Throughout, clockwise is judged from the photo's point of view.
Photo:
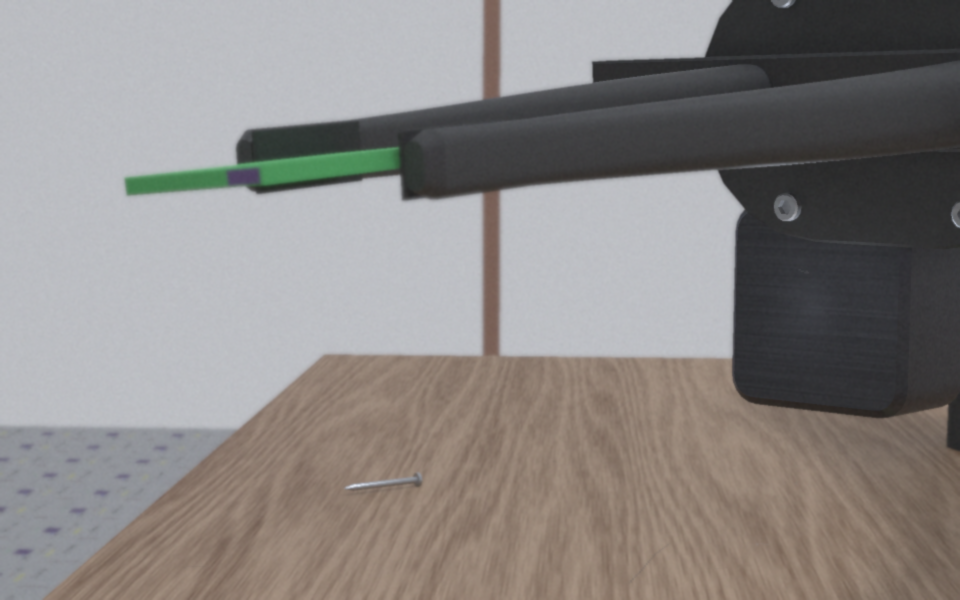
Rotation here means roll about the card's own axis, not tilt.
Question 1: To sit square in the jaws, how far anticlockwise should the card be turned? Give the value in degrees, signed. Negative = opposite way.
-4
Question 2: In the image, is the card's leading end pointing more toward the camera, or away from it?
toward
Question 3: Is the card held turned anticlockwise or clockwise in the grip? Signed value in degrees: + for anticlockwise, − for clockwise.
4
